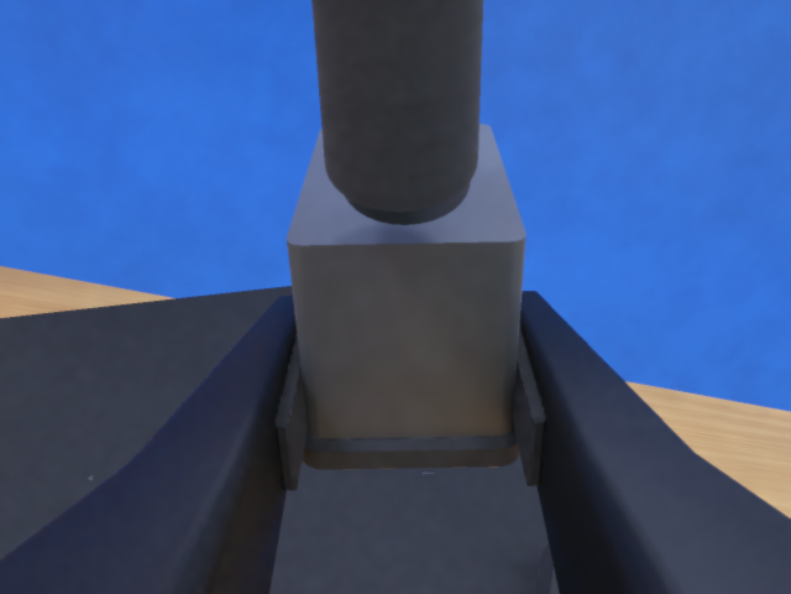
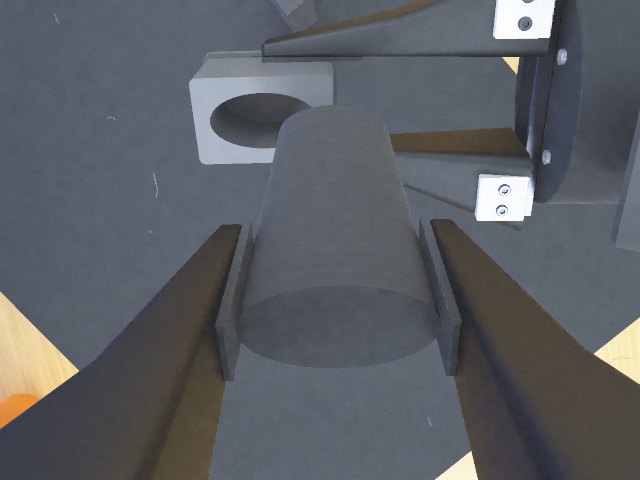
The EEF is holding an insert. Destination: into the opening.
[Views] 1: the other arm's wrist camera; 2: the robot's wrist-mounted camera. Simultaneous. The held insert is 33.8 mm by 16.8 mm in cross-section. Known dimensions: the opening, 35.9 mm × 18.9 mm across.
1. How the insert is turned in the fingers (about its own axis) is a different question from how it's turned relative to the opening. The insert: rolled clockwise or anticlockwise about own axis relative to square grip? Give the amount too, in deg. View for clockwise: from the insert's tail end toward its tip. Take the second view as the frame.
0°
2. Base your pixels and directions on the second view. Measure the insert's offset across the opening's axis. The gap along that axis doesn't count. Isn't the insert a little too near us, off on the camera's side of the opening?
Yes
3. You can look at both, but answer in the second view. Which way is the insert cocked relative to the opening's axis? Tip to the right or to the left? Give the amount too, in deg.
0°
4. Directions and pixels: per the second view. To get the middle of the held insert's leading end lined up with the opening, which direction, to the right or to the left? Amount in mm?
Left, 23 mm
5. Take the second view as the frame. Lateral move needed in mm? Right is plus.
-23 mm
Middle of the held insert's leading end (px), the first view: [401, 150]
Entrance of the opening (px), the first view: [405, 173]
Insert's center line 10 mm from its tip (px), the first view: [399, 57]
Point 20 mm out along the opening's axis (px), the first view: [402, 29]
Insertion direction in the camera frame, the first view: [0.02, 0.86, 0.52]
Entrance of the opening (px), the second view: [263, 121]
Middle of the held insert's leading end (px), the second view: [333, 131]
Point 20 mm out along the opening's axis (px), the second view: [257, 141]
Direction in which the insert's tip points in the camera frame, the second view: [0.00, -0.49, 0.87]
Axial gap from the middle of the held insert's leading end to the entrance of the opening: 11 mm
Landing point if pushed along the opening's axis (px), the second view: [333, 120]
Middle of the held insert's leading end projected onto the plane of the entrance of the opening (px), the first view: [403, 243]
